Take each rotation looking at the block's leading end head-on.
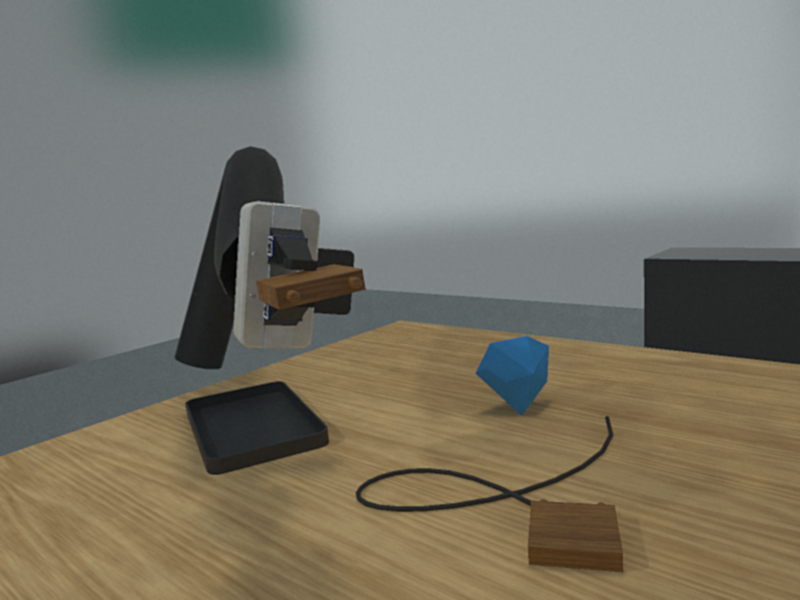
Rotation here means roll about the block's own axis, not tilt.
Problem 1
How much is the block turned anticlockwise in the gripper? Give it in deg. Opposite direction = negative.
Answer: 15
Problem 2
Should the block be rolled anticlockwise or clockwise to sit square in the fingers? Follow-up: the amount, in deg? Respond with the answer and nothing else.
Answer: clockwise, 15 degrees
